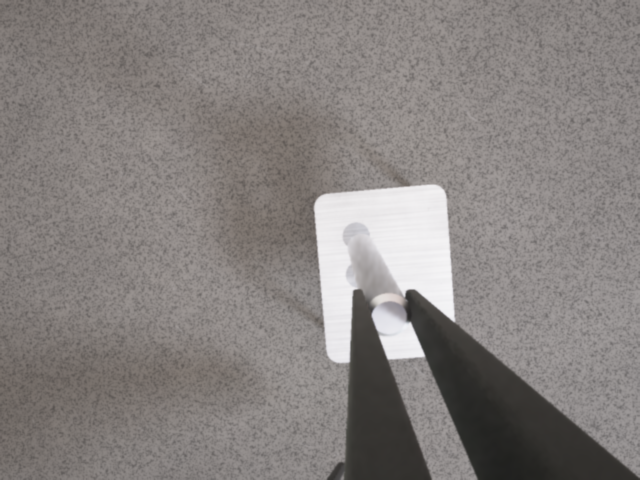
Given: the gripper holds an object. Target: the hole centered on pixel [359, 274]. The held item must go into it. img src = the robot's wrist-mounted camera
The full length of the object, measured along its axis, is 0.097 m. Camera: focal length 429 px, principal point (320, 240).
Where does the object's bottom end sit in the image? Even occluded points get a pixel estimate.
(360, 246)

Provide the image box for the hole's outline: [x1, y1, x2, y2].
[345, 261, 373, 288]

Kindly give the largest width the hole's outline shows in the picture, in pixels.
28

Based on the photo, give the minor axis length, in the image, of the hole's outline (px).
27

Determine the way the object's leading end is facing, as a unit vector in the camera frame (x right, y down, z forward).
[0.00, -0.22, 0.98]

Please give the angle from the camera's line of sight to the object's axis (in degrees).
14.6

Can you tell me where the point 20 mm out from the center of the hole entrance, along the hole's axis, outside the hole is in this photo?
(361, 280)

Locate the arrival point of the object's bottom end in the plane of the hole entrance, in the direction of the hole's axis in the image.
(358, 243)

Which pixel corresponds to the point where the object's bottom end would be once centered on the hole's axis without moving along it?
(362, 281)

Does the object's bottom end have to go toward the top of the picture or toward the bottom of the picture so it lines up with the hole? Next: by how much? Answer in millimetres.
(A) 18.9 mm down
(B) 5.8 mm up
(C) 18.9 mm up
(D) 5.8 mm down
A

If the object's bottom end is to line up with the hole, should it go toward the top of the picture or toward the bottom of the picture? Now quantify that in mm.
18.9 mm down

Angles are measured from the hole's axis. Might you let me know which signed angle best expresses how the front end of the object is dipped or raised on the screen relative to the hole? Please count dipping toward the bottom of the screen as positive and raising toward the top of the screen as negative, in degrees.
-9.0°

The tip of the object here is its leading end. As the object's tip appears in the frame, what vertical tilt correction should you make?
Tip tilted down
